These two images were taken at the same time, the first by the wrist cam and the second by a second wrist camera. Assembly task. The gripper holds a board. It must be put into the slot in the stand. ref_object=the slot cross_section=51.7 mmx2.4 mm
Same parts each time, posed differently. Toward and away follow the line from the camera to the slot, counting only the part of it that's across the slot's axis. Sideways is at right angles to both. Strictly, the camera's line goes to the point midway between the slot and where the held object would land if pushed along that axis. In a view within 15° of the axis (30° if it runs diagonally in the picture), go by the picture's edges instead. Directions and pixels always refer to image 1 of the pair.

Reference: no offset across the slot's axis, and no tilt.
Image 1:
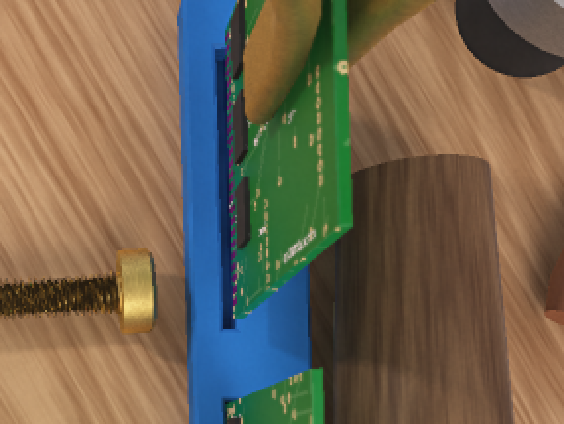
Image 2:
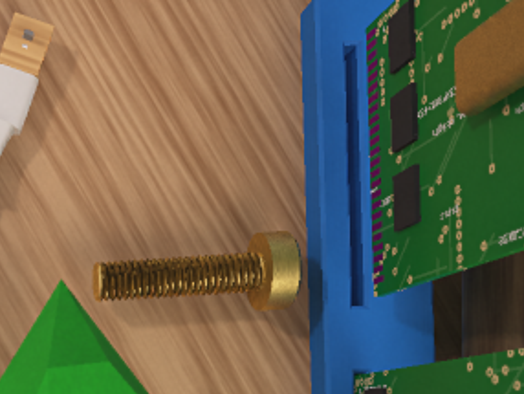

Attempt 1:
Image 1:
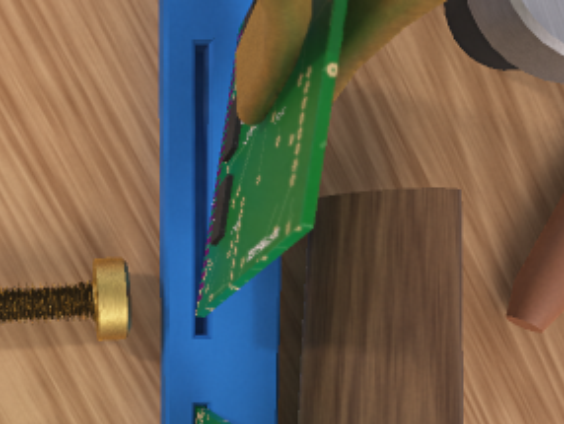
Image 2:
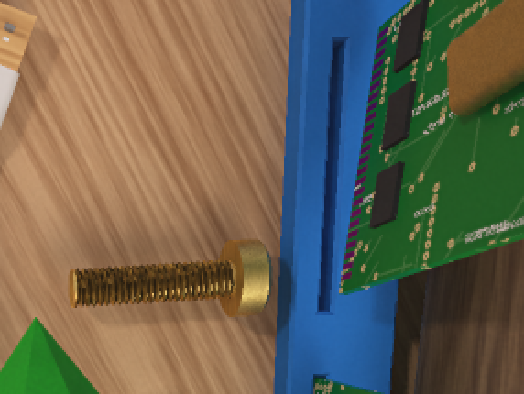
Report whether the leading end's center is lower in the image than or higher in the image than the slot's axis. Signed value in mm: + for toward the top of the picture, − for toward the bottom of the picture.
2.6

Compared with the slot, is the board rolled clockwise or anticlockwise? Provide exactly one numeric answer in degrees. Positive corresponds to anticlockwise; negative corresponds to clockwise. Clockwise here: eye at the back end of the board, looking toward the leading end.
-10

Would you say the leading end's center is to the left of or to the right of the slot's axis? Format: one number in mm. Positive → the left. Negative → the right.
-2.0

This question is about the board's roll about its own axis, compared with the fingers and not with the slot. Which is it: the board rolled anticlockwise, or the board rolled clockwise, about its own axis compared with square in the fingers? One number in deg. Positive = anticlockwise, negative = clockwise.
-10

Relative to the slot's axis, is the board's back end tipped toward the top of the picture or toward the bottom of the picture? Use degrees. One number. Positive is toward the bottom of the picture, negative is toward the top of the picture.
-10

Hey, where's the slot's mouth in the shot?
(202, 193)

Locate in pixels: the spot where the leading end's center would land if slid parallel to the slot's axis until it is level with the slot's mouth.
(213, 178)

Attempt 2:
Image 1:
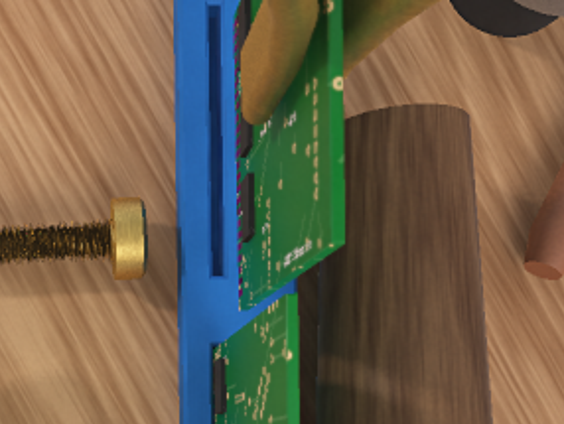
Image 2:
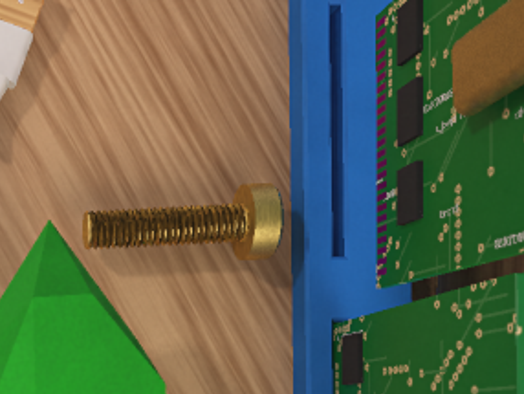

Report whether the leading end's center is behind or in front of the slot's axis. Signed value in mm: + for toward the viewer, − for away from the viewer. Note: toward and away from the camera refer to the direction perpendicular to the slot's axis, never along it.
7.2

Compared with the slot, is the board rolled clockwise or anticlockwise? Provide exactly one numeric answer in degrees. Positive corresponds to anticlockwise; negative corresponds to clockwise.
1

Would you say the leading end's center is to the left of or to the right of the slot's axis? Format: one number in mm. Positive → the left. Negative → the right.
-6.1

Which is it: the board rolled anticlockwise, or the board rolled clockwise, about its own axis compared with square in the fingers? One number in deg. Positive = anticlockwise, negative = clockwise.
0

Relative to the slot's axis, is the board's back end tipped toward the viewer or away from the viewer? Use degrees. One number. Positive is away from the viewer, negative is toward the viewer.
-3

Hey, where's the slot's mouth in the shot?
(216, 139)

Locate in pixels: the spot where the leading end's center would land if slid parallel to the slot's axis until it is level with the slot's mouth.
(227, 187)

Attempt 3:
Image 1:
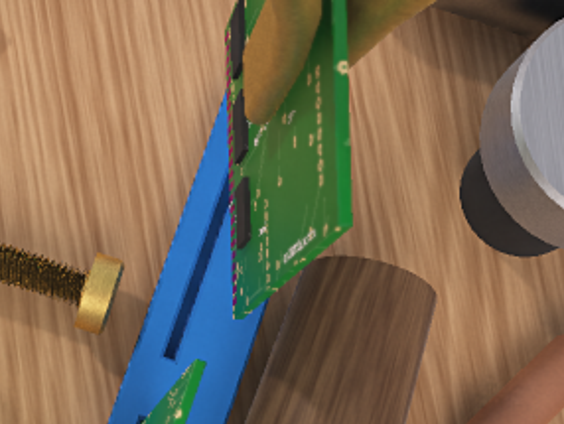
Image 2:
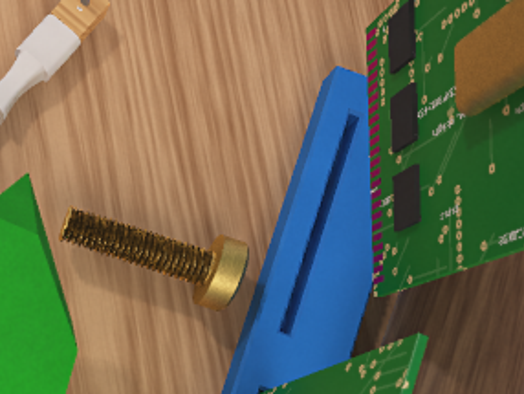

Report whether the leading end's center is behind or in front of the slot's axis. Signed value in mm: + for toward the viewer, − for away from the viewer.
-2.7

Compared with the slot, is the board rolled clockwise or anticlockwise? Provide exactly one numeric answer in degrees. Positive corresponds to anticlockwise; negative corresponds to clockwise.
21

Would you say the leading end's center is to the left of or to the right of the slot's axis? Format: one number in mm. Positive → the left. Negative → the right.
2.2

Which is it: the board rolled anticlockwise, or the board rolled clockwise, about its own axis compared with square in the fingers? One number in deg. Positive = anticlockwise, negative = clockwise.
0

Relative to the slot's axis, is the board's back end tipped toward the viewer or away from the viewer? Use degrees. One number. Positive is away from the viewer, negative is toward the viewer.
-6

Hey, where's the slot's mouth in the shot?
(211, 238)

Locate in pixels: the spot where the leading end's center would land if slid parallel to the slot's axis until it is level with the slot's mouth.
(208, 221)

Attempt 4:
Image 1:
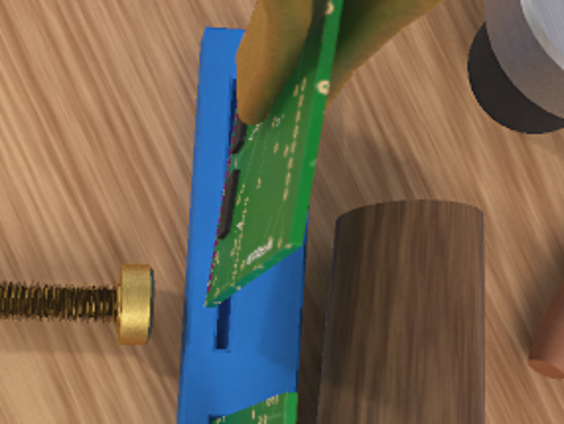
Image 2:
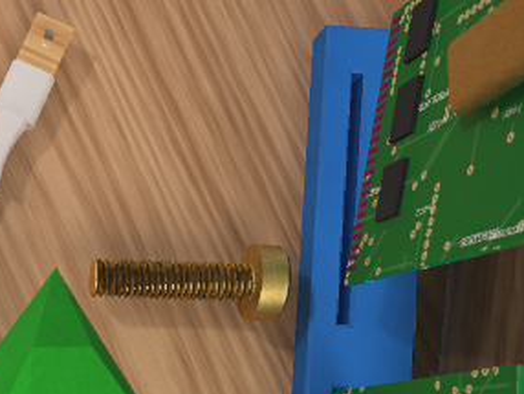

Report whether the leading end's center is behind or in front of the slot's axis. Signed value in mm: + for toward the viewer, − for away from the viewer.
-3.2

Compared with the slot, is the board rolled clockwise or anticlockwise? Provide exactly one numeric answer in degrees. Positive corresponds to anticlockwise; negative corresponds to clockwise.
-5

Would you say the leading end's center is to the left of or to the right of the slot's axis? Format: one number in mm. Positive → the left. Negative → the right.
4.5

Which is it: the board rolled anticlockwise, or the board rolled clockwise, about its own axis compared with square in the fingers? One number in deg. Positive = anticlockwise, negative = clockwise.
-10

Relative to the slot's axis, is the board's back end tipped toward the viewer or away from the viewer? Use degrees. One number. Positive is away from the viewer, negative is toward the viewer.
-4

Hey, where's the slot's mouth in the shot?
(231, 212)

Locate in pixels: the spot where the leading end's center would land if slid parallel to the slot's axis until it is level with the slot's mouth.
(219, 186)
